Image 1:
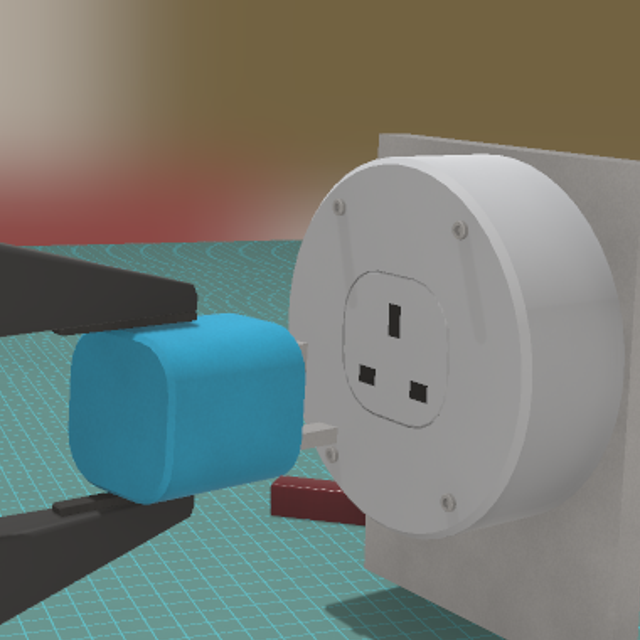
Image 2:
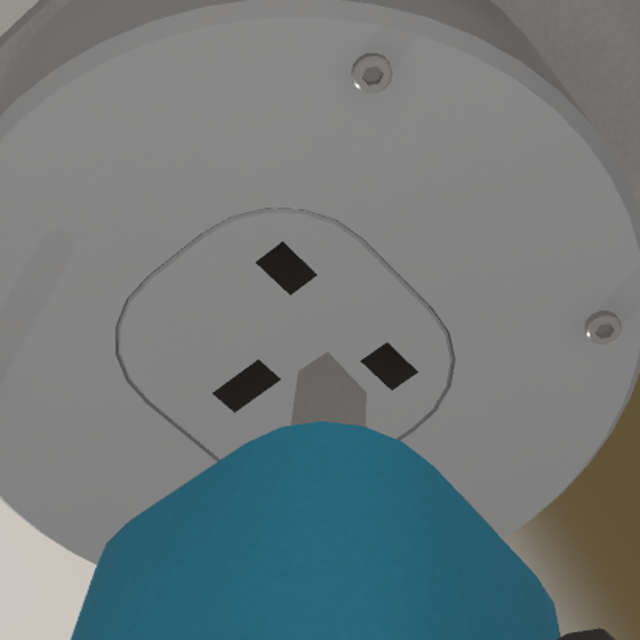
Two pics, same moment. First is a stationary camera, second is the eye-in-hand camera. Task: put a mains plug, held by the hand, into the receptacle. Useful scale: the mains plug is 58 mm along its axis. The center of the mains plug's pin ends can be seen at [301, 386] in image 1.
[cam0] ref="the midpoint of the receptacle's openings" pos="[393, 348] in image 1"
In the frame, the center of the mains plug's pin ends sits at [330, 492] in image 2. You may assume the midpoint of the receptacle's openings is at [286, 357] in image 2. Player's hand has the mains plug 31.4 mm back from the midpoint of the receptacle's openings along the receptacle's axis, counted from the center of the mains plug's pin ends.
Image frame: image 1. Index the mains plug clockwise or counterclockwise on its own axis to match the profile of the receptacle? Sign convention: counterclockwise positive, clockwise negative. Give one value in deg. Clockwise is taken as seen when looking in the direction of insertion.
0

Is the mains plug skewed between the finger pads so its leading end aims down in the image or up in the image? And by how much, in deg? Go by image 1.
Down, 3 degrees

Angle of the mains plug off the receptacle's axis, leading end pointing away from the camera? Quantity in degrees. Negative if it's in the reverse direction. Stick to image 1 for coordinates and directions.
10

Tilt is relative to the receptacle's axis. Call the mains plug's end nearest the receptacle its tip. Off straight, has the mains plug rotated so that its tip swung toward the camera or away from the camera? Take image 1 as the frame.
Away from the camera

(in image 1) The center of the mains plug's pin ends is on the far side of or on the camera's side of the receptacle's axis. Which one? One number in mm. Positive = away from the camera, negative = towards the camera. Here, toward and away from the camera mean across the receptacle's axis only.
0

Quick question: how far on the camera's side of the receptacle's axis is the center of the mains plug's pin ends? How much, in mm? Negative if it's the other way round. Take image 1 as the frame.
0

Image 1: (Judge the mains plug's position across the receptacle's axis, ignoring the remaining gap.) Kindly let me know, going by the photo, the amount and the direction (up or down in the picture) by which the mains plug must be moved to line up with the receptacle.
Up, 6 mm

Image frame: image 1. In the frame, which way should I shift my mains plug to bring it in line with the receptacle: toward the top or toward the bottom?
top
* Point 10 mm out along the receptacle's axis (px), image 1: [363, 352]
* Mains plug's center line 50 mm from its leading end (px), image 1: [143, 410]
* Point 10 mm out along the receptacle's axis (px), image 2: [290, 404]
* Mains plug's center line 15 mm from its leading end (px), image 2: [322, 595]
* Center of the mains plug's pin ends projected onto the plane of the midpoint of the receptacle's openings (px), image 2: [309, 323]
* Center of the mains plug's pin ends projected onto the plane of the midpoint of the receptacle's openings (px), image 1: [397, 372]

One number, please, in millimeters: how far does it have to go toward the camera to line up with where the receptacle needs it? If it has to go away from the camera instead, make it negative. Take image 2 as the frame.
-5 mm
